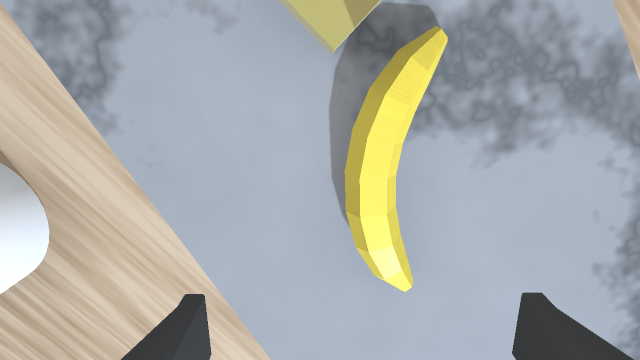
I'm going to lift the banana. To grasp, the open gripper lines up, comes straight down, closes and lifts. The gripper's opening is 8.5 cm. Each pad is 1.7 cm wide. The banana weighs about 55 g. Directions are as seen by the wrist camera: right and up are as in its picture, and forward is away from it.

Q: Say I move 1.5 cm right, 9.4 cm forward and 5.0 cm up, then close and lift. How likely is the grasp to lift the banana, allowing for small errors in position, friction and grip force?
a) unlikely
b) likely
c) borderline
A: c

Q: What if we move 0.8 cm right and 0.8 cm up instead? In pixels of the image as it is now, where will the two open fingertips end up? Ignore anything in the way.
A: [239, 295] and [546, 293]
